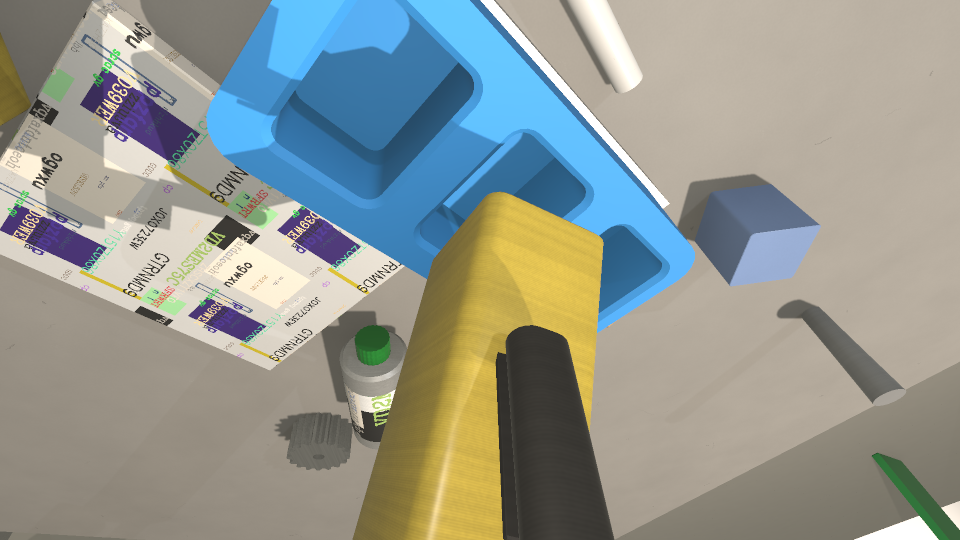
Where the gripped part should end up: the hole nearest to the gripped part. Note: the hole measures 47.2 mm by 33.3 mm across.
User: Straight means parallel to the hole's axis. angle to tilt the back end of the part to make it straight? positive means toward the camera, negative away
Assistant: +15°
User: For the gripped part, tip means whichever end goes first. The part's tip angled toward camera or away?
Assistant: toward
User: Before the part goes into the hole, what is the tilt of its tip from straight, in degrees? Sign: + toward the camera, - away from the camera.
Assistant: +15°
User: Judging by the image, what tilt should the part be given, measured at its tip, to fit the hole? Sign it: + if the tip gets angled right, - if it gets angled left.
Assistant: -22°
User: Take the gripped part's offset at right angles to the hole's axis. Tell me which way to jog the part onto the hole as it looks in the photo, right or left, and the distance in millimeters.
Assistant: Right, 1 millimeter
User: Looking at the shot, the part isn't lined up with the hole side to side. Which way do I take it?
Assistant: Right
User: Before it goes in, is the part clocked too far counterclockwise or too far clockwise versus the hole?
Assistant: counterclockwise
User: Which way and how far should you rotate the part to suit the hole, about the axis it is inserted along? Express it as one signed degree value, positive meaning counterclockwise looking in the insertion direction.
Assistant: -19°
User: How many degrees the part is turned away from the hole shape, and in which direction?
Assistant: 19° counterclockwise
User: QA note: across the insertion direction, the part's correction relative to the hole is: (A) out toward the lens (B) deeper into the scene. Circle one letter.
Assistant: B
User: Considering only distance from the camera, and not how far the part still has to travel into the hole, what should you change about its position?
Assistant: Move it farther from the camera
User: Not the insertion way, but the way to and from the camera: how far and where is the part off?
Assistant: 2 mm too close to the camera
